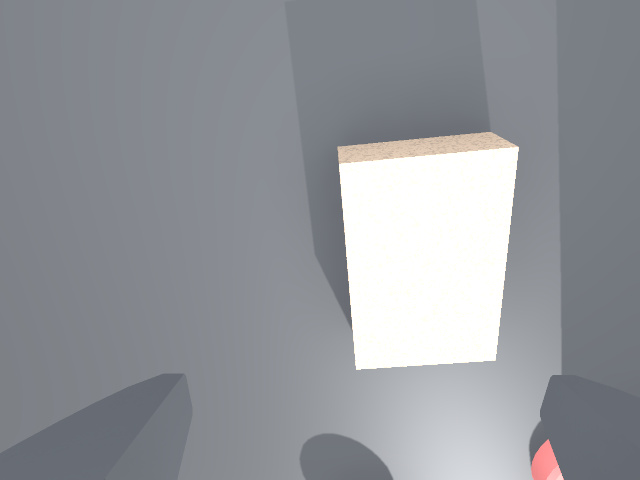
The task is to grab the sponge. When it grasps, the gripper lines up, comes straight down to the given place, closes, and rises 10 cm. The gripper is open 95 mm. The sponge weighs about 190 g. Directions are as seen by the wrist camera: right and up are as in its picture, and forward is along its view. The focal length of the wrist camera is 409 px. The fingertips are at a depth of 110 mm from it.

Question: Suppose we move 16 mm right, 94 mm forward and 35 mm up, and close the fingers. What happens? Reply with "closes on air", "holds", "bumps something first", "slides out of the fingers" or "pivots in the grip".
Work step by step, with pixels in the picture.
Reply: Open fingertips: [282, 253] and [473, 252]
Their height above the table: 12 mm
Way in: a finger hits the sponge at [488, 260].
Answer: bumps something first

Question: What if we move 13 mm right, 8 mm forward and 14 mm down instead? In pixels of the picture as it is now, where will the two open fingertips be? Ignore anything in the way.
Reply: [242, 430] and [575, 432]

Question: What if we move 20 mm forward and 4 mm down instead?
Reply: [209, 380] and [509, 381]
